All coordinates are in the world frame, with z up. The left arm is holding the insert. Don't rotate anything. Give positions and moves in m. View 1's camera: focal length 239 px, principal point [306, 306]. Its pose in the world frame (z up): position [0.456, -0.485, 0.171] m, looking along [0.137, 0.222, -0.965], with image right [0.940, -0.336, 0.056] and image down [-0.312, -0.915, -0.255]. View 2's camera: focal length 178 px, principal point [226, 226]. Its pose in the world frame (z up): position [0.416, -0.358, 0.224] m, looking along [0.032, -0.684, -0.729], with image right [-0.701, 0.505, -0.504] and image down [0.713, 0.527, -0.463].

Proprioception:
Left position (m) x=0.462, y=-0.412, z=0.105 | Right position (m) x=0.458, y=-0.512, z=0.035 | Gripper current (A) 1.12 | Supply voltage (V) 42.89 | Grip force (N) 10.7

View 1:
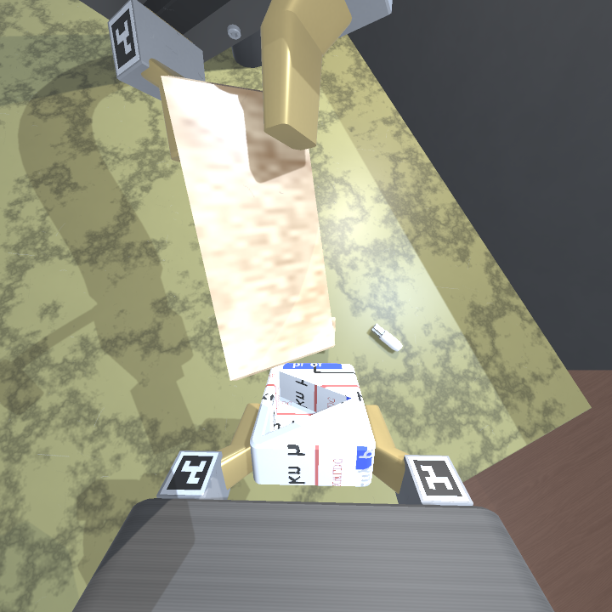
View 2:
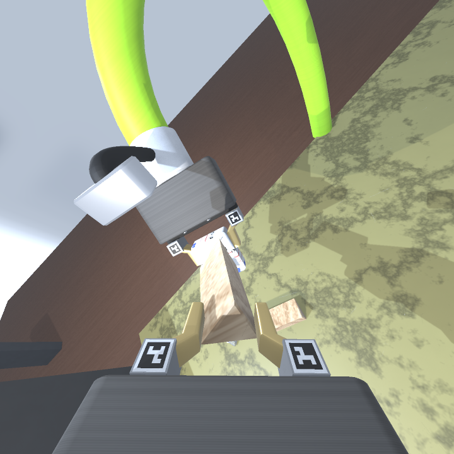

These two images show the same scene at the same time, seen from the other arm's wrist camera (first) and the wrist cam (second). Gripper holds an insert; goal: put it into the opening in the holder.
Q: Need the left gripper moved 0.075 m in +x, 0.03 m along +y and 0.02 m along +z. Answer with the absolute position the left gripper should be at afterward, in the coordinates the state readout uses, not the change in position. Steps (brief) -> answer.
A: Now at x=0.462, y=-0.412, z=0.105
Move by x=0.075, y=0.030, z=0.020
x: 0.462 + 0.075 = 0.537
y: -0.412 + 0.030 = -0.382
z: 0.105 + 0.020 = 0.125
Answer: x=0.537, y=-0.382, z=0.125
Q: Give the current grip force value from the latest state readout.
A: 10.7 N
